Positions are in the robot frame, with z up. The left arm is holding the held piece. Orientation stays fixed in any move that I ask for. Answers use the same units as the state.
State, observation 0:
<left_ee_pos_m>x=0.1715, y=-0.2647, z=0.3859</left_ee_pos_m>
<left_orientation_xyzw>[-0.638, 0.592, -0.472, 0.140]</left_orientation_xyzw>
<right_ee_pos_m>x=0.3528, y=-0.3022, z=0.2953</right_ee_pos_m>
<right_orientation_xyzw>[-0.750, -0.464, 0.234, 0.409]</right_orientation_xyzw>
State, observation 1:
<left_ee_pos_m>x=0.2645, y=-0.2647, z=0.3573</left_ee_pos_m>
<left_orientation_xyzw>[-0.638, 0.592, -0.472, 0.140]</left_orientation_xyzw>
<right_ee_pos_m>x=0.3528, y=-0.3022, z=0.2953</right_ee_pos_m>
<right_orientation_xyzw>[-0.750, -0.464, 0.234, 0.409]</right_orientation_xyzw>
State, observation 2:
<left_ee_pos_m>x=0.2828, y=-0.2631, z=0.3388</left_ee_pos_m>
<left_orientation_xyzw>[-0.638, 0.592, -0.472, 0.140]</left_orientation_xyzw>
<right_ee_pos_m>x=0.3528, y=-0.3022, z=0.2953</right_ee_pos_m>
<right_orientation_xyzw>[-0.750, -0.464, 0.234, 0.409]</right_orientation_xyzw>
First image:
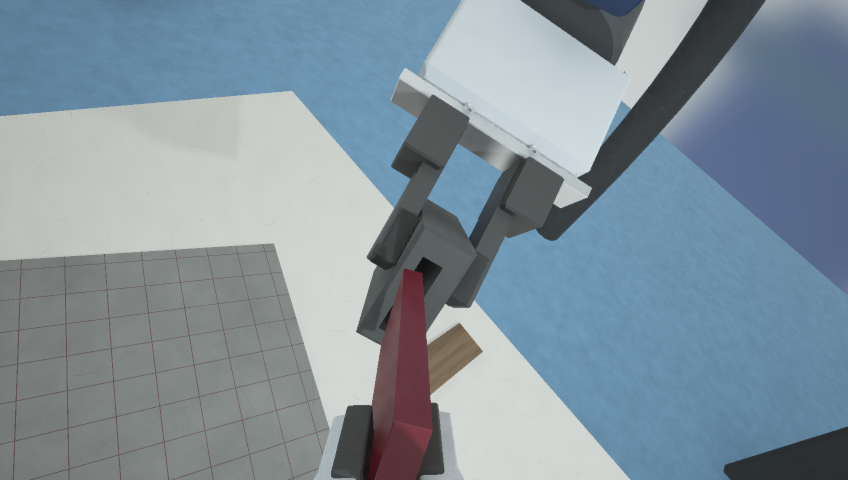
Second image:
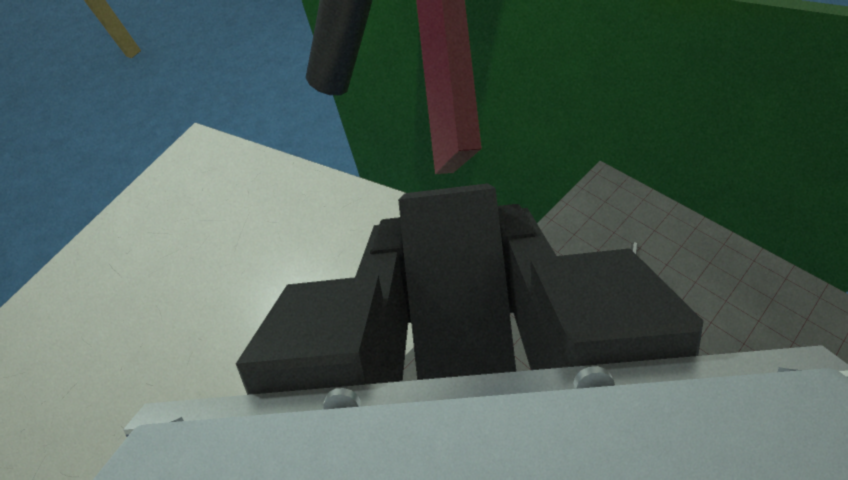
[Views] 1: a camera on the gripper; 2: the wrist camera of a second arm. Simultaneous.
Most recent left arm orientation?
[-0.638, 0.592, -0.472, 0.140]
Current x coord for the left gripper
0.2828 m
